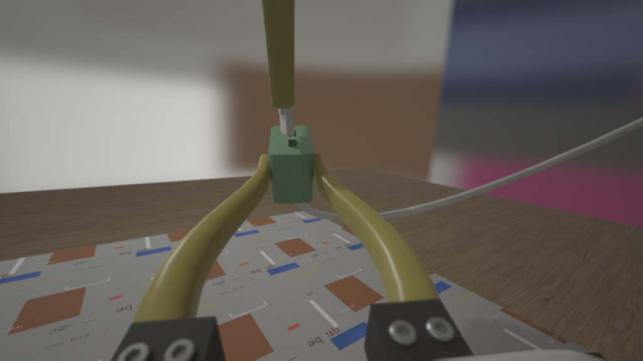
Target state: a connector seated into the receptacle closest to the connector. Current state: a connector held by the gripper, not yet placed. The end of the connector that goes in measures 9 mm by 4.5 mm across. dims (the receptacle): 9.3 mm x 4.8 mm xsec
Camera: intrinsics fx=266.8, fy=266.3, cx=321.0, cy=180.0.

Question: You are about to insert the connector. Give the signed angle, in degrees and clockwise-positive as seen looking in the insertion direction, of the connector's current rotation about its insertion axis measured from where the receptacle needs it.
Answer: -23°
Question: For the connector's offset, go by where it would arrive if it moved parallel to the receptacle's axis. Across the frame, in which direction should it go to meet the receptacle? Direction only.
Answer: right
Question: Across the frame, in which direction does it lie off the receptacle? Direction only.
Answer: left
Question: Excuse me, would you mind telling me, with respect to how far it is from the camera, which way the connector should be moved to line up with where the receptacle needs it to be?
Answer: Farther from the camera
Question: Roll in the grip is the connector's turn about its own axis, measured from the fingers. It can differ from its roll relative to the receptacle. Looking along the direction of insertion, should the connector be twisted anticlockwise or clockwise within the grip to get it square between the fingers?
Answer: clockwise
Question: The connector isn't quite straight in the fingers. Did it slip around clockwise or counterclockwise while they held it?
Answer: It slipped around counterclockwise, 23 degrees.
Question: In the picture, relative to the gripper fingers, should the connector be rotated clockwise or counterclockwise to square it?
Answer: It should be rotated clockwise.
